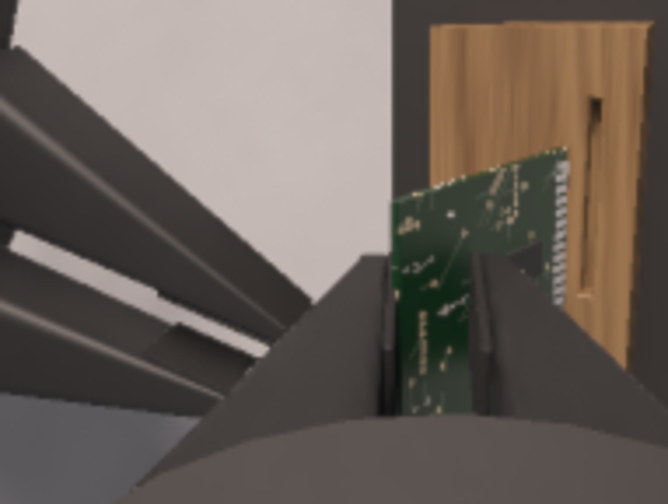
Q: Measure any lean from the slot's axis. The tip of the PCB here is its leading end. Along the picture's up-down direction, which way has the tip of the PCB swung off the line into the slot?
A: Upward
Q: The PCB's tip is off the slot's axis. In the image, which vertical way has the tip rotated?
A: Up
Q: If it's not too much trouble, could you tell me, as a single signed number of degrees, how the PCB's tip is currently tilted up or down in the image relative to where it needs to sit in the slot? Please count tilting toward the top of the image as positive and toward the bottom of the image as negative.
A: +2°
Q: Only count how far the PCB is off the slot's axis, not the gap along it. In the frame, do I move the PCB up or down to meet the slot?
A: up
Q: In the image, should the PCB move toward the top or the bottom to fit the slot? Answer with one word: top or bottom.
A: top
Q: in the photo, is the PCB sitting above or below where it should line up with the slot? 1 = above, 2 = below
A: 2
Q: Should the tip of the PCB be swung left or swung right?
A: It should be swung left.
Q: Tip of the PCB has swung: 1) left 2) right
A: 2
